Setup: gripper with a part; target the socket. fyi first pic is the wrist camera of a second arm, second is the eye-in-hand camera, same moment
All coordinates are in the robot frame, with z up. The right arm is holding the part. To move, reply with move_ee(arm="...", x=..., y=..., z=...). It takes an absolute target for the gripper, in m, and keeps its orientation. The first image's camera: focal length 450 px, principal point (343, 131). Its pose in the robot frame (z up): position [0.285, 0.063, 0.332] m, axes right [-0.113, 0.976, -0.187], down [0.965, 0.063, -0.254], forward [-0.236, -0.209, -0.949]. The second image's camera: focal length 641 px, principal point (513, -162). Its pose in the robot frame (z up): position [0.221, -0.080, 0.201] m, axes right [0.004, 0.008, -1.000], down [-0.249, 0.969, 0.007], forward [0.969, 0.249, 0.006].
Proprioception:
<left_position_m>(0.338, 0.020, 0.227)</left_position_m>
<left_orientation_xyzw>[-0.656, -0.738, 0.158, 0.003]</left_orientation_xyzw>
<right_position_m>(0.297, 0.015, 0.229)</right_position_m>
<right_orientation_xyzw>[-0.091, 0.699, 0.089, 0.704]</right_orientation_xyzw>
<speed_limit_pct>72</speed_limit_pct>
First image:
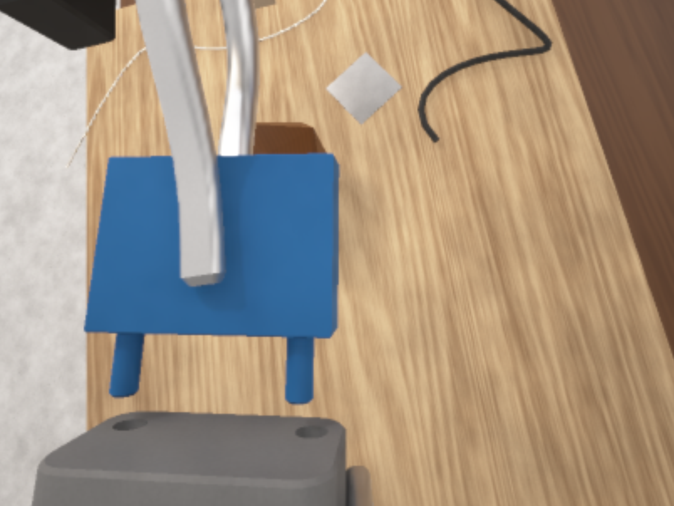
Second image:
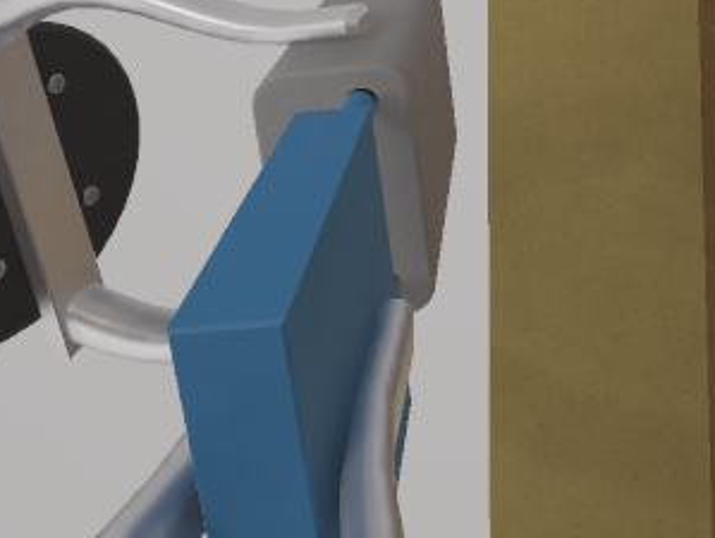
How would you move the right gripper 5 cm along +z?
move_ee(arm="right", x=0.297, y=0.015, z=0.279)
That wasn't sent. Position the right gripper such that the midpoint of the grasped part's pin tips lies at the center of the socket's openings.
move_ee(arm="right", x=0.302, y=0.019, z=0.230)
